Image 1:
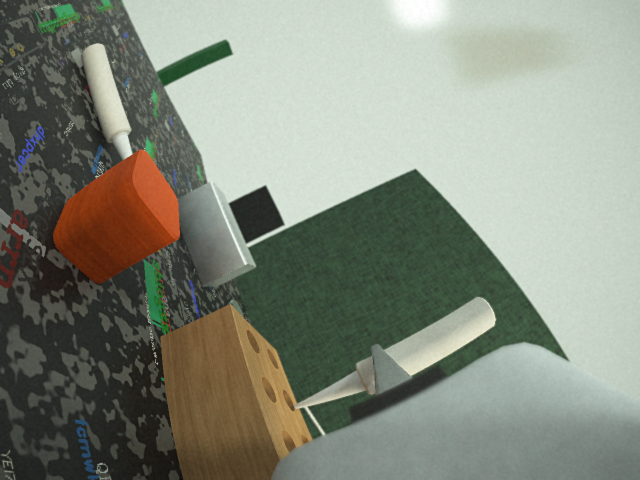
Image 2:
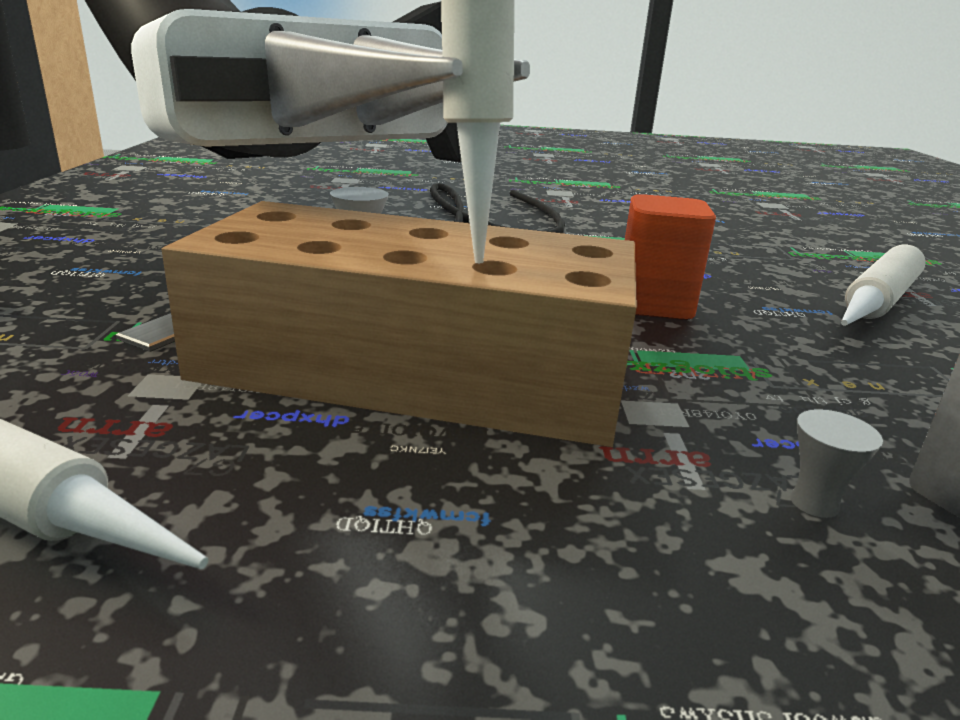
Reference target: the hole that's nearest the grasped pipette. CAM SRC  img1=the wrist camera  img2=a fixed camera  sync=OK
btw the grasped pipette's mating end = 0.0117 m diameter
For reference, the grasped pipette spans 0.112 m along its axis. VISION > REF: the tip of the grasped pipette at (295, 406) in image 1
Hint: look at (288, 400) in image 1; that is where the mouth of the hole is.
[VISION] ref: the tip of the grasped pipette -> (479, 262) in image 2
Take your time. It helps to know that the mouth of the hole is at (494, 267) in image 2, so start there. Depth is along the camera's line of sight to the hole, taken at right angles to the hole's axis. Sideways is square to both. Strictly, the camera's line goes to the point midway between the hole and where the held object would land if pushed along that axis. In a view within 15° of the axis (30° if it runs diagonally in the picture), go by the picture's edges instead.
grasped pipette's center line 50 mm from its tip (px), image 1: (383, 369)
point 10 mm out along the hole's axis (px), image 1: (305, 393)
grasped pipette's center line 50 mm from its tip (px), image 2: (478, 73)
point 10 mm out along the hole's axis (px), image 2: (497, 234)
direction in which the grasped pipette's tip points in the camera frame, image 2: [0.01, 0.94, 0.34]
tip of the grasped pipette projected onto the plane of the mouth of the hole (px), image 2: (478, 268)
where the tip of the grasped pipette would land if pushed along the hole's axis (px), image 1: (292, 408)
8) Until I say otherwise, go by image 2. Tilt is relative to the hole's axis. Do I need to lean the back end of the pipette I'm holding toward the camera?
Yes.
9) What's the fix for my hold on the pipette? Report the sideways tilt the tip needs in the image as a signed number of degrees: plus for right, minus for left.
-3.8°
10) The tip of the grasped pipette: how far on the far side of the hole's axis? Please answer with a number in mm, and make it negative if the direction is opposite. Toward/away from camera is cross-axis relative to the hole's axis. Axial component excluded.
-1.1
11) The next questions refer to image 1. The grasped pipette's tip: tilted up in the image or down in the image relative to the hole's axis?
up
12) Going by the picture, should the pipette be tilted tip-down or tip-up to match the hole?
tip-down
